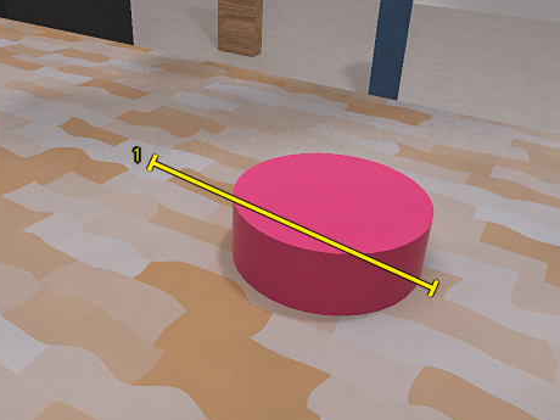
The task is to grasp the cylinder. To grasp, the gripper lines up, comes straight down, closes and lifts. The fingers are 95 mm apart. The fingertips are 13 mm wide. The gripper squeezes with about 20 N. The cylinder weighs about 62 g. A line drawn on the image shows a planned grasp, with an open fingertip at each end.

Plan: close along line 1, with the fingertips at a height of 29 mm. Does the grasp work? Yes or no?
No
